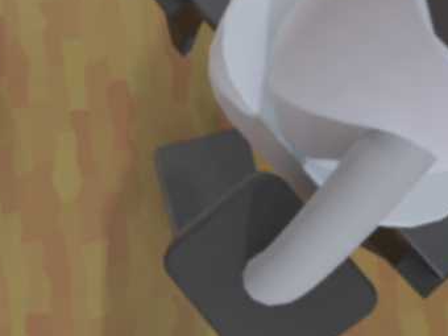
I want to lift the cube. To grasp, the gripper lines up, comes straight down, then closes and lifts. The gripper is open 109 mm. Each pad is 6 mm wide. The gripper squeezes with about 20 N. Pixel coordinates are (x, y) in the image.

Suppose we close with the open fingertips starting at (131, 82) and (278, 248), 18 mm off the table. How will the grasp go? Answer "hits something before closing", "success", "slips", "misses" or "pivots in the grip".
success
